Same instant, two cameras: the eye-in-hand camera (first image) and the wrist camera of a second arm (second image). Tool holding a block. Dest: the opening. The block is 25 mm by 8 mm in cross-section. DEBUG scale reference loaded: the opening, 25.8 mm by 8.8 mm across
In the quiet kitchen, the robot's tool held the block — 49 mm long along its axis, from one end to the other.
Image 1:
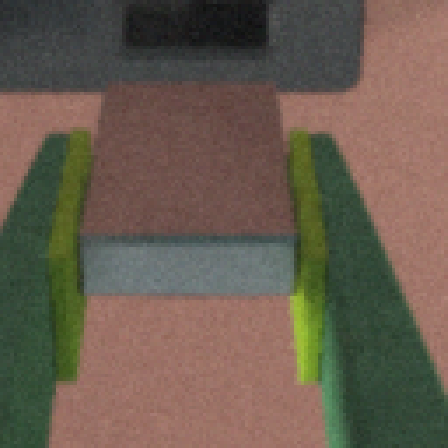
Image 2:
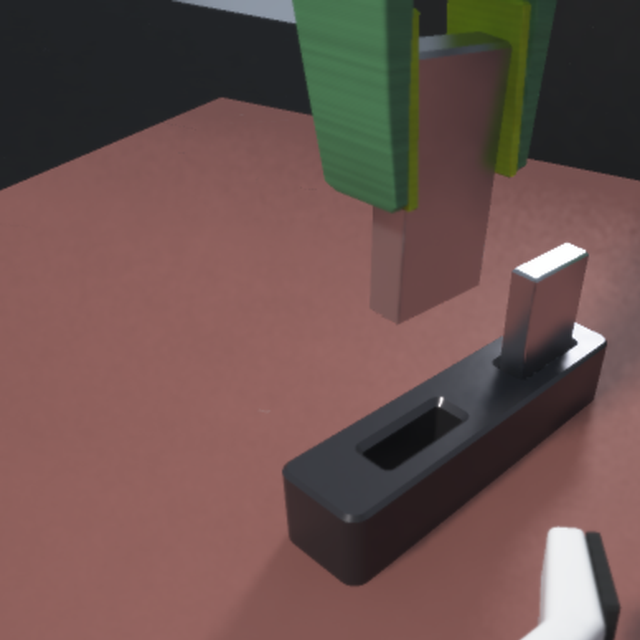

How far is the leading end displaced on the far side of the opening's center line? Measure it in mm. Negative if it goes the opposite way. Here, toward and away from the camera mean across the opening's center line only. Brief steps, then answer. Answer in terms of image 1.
Image 1: leading end at [191, 105], opening at [195, 27]
Image 2: leading end at [426, 298], opening at [414, 431]
Let g be the gap along the axis, d the offset away from image 1's camera, and s the offset to the right in image 1
s ≈ -0.5 mm
In image 1 it looks 11.5 mm out along the axis: 0.35 g + 0.94 d = 11.5
In image 2 it looks 27.2 mm out along the axis: 0.77 g + 0.43 d - 0.47 s = 27.2
Solving: g = 35.6 mm, d = -1.0 mm
Answer: -1.0

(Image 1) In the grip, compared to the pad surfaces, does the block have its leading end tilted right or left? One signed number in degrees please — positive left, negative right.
0

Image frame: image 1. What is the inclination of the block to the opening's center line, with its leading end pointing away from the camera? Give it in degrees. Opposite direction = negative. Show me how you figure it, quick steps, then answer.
If it were straight, the block would be seen about 24° from end-on
It's seen about 22° from end-on
Its rear end leans 24 - 22 = 2° towards the camera, so its leading end points away from the camera
Answer: 2
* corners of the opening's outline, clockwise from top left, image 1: [120, 3], [270, 3], [269, 50], [121, 50]
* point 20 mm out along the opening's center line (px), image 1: [195, 71]
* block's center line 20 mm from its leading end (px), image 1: [190, 162]
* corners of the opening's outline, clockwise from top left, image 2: [360, 448], [437, 400], [464, 415], [388, 467]
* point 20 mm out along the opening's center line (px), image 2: [418, 361]
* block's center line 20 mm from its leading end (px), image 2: [434, 206]
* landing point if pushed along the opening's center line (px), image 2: [419, 432]
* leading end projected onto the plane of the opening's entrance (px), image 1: [192, 21]
